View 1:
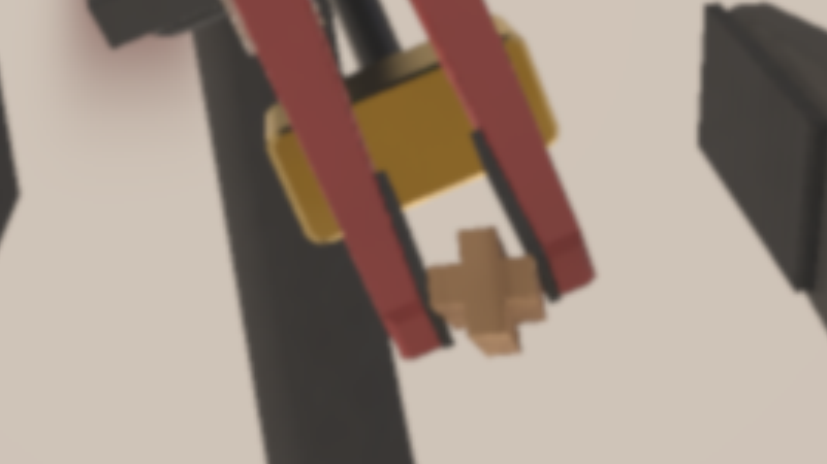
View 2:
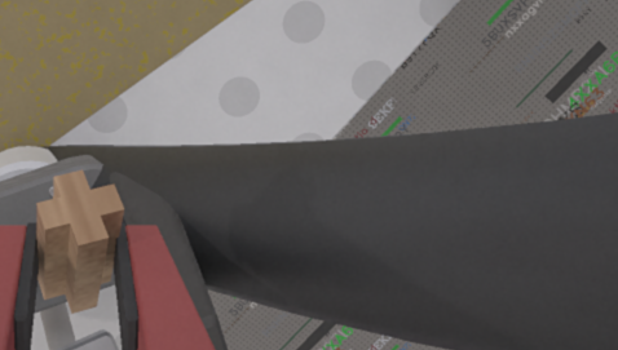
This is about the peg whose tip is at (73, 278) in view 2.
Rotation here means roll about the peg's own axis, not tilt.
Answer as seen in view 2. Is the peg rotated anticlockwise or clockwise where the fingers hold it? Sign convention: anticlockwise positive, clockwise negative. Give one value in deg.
17.6
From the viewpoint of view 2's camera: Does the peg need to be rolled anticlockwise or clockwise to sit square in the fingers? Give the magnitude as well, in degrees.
clockwise, 17.6°
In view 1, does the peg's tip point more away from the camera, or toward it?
toward
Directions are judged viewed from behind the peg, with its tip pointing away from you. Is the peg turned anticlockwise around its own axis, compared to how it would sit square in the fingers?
yes
